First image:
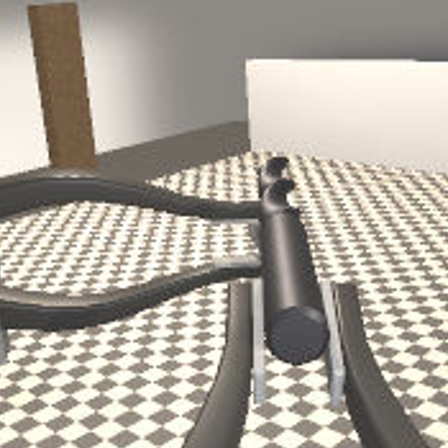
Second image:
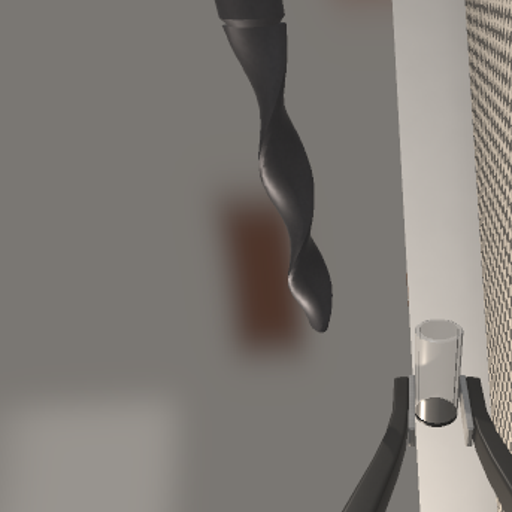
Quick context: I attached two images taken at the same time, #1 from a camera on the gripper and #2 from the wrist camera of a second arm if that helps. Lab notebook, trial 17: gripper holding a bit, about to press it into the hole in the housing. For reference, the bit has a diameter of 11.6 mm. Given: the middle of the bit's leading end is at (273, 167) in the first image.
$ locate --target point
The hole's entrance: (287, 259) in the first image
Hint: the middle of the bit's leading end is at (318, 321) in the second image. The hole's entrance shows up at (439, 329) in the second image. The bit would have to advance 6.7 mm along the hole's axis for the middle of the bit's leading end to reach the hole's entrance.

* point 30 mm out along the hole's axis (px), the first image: (310, 292)
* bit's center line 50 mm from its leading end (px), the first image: (279, 210)
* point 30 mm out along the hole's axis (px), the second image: (442, 235)
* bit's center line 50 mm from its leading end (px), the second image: (279, 139)
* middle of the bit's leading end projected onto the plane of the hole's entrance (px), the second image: (320, 340)
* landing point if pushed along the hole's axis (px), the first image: (268, 162)

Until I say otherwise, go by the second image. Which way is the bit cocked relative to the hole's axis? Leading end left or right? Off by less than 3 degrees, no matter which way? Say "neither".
neither

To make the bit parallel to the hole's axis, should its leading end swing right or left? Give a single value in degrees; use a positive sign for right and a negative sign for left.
-2

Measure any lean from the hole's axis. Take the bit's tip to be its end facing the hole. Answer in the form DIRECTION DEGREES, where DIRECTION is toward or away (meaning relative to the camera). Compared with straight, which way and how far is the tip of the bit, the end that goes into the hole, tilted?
away 11

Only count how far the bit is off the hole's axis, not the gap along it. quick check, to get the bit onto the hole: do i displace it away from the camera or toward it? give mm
away from the camera, 4.0 mm

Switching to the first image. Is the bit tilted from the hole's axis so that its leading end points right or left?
right

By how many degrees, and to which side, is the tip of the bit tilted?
11° to the right
